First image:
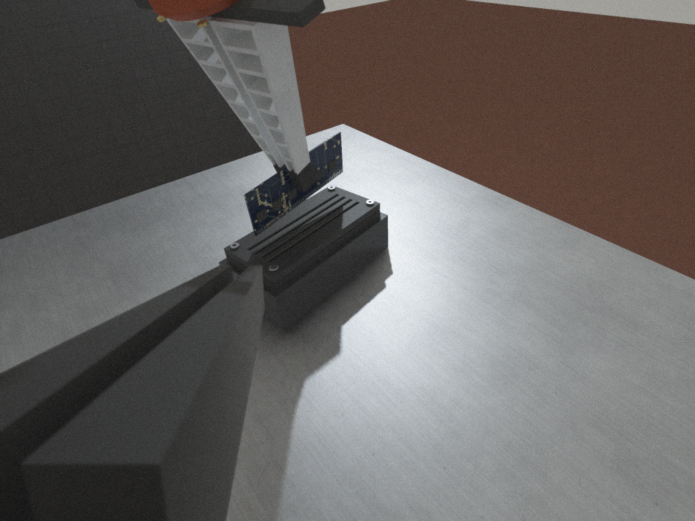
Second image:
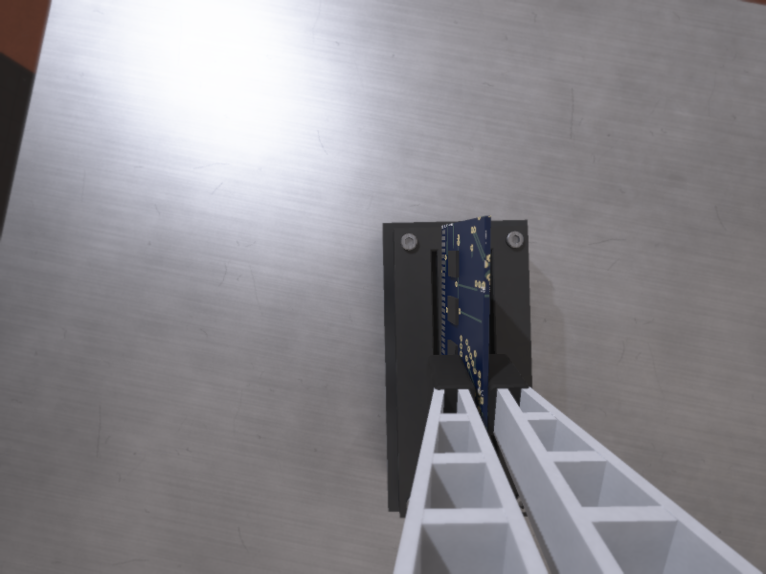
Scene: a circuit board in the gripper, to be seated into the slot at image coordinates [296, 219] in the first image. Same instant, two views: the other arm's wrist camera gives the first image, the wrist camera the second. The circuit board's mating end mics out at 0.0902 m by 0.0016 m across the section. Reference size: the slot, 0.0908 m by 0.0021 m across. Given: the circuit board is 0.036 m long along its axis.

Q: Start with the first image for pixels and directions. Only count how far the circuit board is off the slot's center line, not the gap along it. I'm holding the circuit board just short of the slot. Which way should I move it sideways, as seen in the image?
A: Left.
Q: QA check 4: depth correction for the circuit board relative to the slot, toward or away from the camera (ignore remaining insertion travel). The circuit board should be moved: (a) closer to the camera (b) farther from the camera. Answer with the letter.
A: a
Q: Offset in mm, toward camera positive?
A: -4.1 mm
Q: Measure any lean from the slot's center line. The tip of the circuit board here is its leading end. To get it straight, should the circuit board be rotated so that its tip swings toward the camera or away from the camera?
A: Toward the camera
